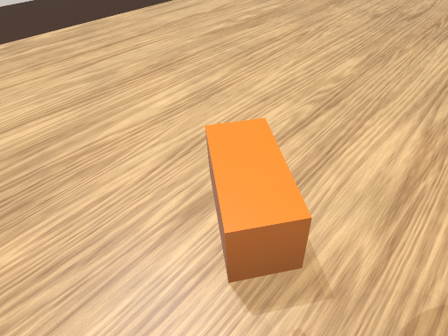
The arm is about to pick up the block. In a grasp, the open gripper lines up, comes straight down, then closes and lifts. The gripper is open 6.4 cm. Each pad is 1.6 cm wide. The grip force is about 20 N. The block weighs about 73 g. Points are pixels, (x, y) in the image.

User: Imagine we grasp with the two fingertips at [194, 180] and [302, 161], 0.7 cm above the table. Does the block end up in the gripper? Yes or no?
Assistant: Yes
